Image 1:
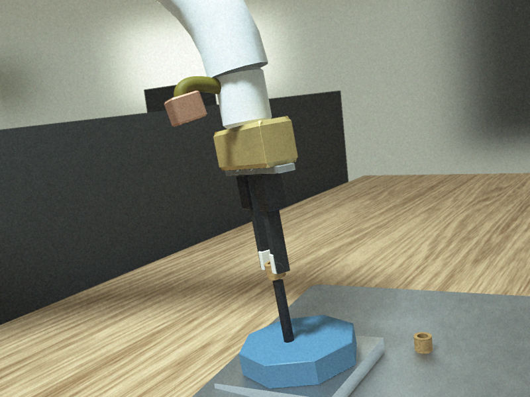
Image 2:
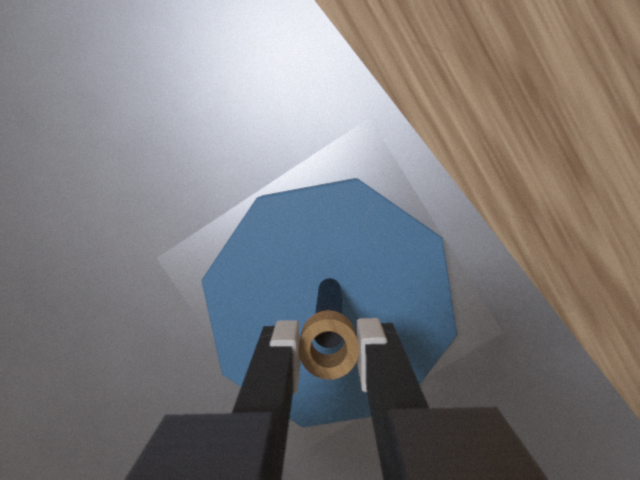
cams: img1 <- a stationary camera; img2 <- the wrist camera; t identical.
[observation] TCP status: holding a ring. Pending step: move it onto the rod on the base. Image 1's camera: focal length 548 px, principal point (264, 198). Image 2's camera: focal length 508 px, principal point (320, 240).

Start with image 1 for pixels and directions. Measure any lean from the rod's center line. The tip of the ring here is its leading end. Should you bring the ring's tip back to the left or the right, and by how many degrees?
The left, 6.1°
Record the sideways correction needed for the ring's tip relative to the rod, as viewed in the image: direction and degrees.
Left, 6.1°
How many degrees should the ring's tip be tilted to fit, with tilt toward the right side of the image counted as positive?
-6.1°
